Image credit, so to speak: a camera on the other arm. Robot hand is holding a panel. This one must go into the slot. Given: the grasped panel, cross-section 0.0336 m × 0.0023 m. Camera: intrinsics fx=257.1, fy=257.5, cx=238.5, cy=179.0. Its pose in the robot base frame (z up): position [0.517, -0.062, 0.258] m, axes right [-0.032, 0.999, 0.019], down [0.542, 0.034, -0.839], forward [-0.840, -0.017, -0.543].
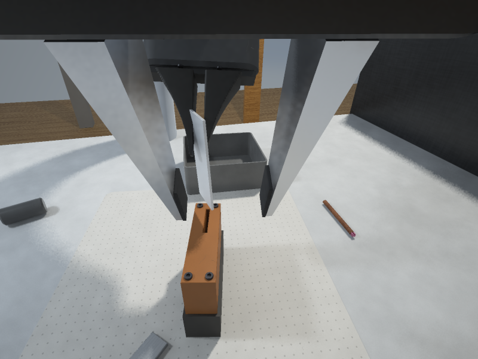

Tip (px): [206, 200]
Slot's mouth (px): [206, 219]
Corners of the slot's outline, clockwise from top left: [206, 208], [209, 208], [207, 232], [203, 232]
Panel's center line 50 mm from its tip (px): [201, 157]
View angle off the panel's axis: 53°
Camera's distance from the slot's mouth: 26.9 cm
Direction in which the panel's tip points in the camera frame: [0.02, 0.84, 0.55]
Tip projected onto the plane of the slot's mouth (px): [207, 214]
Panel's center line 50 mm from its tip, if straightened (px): [203, 157]
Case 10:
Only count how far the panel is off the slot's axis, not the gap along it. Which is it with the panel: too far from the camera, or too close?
Too far from the camera, 8.2 mm.
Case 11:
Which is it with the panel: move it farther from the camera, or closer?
Move it closer to the camera, 8.2 mm.
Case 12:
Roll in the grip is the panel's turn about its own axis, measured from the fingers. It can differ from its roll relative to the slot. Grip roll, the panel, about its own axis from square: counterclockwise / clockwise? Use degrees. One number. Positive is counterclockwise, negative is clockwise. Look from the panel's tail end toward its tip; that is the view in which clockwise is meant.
27
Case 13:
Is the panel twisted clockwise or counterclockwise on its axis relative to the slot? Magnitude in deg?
Counterclockwise, 27°
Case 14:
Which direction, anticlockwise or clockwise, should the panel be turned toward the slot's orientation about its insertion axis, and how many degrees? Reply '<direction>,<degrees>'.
clockwise,27
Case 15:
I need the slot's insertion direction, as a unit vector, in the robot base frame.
[0.00, 0.00, -1.00]
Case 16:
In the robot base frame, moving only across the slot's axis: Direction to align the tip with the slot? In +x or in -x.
+x
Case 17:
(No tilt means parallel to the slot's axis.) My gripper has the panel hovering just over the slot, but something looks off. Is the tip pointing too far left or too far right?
Too far right.
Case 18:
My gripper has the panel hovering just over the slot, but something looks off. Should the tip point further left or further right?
Further left.
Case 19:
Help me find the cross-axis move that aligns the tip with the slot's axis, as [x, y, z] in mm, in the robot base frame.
[8.2, 0.5, 0.0]
